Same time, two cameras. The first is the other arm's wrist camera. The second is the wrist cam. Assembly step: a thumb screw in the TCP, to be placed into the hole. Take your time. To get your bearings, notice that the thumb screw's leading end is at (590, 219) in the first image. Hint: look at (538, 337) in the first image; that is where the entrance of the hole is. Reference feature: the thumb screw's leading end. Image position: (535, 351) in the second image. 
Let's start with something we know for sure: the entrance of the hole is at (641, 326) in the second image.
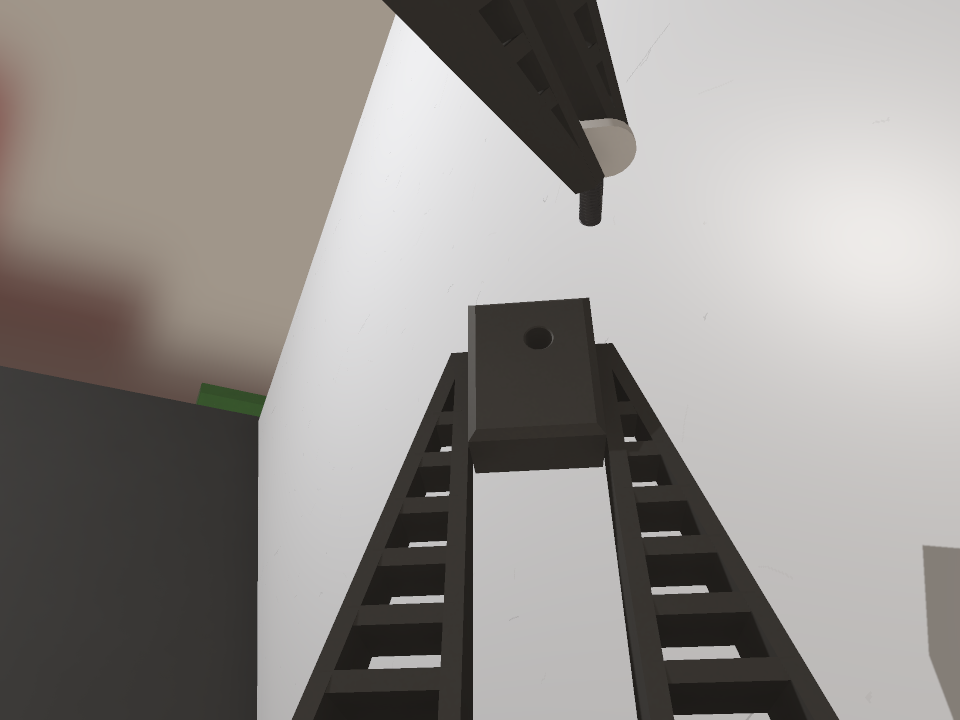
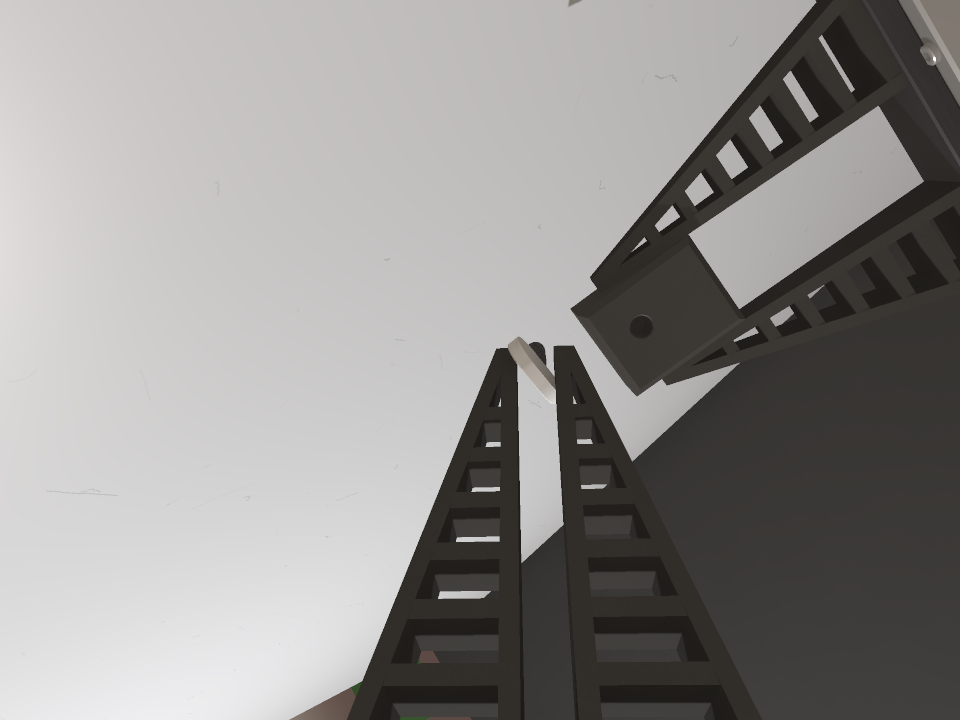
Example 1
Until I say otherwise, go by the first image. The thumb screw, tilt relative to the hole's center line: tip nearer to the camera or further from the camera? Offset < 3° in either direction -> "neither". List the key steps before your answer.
If it were straight, the thumb screw would be seen about 46° from end-on
It's seen about 51° from end-on
Its tail end leans 51 - 46 = 5° further from the camera, so its tip points nearer to the camera
=> Nearer

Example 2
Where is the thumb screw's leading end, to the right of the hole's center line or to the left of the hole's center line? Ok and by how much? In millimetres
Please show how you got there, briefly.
Tip at (590, 219), hole at (538, 337)
Gap along the axis ≈ 8.2 mm
Pushed straight in, it lands at (588, 245)
Its miss has a component of 50.1 px to the right
Scale that way ≈ 4.58 px/mm
Offset = 50.1 / 4.58 = 10.9 mm
=> Right, 10.9 mm

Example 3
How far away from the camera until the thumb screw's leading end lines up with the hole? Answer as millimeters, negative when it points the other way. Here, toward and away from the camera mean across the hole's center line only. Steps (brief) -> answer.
The first image: tip at (590, 219), hole at (538, 337)
The second image: tip at (535, 351), hole at (641, 326)
Let g be the gap along the axis, d the offset away from the first image's camera, and s the offset to the right in the first image
s ≈ 10.9 mm
In the first image it looks 25.3 mm out along the axis: 0.59 g + 0.81 d - 0.05 s = 25.3
In the second image it looks 18.8 mm across the axis (down is positive): 0.9 d - 0.43 s = 18.8
Solving: g = 8.0 mm, d = 26.1 mm
=> -26.1

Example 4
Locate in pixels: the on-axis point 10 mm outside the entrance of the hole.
(536, 307)

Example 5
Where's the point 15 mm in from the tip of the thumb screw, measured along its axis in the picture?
(592, 161)

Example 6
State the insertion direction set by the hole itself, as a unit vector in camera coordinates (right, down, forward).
[0.10, 0.56, 0.82]

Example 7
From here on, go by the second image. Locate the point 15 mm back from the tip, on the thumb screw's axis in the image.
(536, 367)

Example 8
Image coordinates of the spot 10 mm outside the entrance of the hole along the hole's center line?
(651, 333)

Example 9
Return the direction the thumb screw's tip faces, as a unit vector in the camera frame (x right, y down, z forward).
[0.07, -0.25, 0.97]

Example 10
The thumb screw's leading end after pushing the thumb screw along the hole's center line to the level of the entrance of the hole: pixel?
(532, 345)

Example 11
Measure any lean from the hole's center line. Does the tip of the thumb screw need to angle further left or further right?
Further left

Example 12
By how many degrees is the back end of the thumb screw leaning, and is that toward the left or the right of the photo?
5°, toward the left.
